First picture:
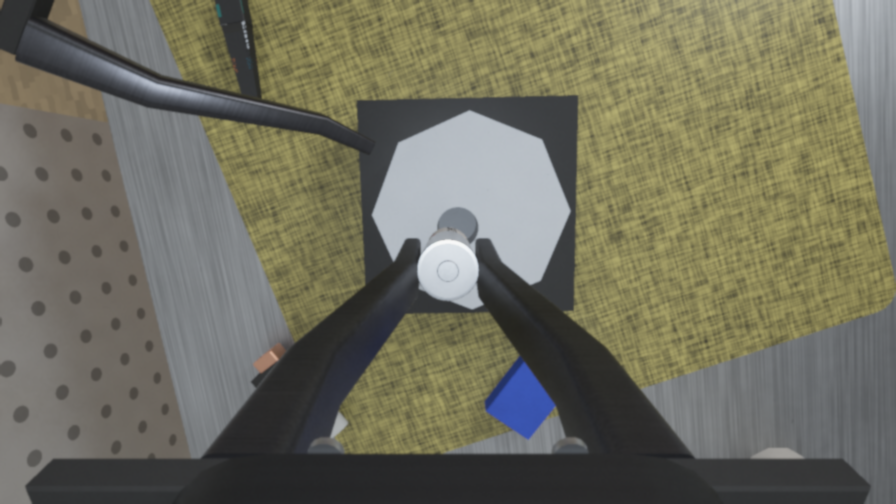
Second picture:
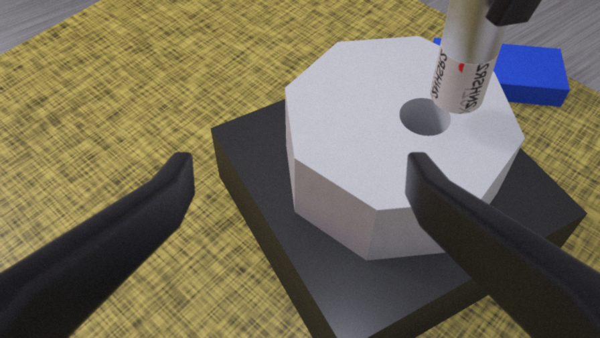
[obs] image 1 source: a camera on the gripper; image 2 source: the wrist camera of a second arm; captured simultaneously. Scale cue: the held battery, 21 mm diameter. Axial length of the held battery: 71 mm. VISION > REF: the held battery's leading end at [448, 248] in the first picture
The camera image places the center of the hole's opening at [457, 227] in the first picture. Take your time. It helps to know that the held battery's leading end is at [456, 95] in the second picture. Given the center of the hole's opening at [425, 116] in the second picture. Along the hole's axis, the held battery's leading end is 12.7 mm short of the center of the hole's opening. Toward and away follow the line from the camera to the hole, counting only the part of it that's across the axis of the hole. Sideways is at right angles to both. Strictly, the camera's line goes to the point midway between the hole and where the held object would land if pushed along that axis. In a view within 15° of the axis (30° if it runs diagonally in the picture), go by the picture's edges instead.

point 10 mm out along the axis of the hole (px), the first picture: [457, 229]
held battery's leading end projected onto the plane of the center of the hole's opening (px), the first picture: [448, 245]
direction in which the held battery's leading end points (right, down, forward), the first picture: [0.00, -0.12, 0.99]
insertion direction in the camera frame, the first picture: [0.01, -0.15, 0.99]

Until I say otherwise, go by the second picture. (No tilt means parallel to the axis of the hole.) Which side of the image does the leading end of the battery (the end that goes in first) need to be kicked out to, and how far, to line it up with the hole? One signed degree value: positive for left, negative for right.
1.8°
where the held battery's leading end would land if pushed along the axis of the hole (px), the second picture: [449, 116]
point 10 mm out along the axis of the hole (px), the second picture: [429, 99]
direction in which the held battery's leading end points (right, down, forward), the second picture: [0.03, 0.60, 0.80]

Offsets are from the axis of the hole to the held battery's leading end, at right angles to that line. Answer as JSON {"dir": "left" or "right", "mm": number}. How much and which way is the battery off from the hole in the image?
{"dir": "right", "mm": 9.6}

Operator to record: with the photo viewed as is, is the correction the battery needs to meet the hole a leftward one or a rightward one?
Leftward
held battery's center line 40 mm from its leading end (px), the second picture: [479, 12]

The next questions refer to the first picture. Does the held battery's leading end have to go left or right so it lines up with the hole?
right

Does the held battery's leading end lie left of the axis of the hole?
yes

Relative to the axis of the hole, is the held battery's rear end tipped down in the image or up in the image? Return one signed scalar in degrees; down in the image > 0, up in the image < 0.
-1.9

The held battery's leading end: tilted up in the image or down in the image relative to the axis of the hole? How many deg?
down, 1.9 degrees
